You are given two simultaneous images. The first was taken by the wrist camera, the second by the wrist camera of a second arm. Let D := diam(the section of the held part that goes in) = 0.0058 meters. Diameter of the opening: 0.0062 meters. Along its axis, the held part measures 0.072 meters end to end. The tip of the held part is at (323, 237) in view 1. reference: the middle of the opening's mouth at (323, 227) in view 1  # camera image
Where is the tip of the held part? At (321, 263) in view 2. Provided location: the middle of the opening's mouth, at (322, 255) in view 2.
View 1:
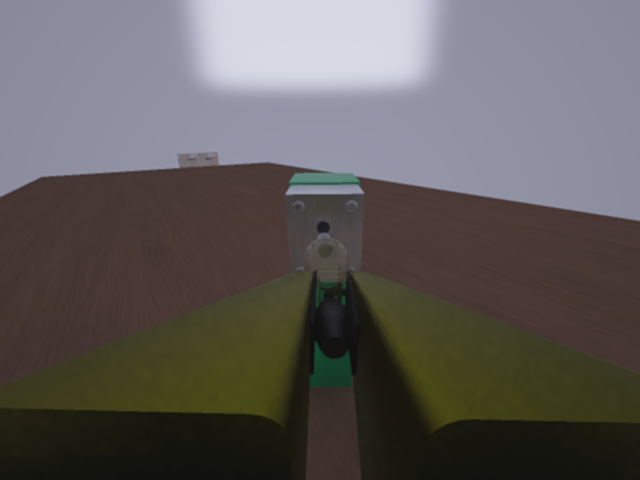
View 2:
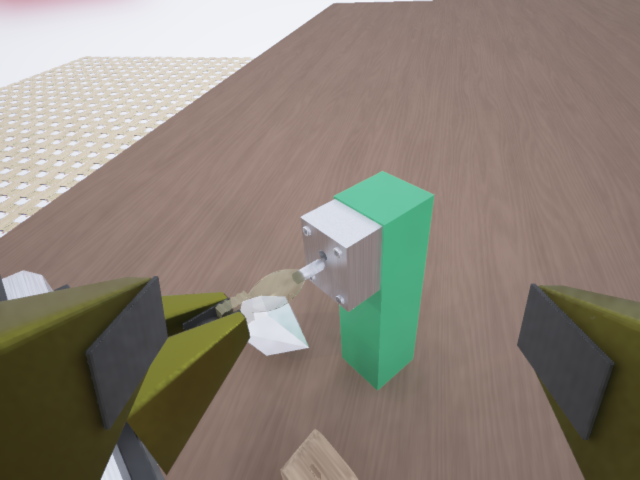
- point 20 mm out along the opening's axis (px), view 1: (323, 244)
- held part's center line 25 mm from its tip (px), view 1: (325, 258)
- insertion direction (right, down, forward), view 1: [0.01, -0.36, 0.93]
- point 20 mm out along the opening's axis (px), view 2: (290, 274)
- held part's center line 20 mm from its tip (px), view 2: (290, 281)
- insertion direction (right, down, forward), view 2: [0.76, -0.43, 0.49]
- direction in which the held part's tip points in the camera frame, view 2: [0.75, -0.40, 0.53]
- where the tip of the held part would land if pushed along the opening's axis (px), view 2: (323, 262)
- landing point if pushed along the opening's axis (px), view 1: (323, 237)
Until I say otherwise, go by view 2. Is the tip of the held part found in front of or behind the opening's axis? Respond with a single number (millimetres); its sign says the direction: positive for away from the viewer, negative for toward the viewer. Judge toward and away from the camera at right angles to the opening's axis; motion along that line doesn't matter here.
+3.2
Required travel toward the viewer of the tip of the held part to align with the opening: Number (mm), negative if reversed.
+3.2
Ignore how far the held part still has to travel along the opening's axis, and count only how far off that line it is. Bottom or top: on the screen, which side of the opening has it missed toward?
bottom
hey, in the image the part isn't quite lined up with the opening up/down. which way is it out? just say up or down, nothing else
down
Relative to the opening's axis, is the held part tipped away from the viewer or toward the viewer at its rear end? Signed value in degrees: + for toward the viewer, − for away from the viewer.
+3
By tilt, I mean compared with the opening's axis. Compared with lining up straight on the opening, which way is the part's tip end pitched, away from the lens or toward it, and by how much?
Away from the lens, 3°
